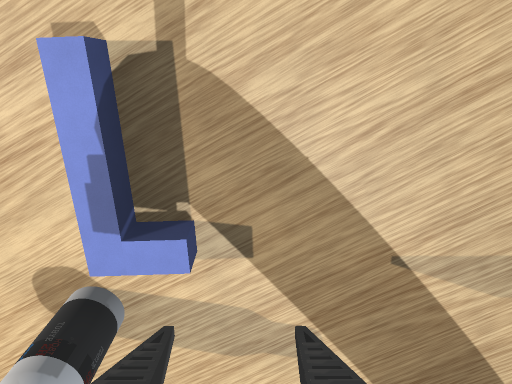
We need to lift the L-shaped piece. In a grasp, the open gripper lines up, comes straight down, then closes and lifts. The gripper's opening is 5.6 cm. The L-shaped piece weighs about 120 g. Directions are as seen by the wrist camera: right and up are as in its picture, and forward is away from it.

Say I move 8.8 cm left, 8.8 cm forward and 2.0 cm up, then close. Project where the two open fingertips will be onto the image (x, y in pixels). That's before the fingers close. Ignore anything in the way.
[81, 254] and [159, 254]

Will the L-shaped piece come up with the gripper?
No.
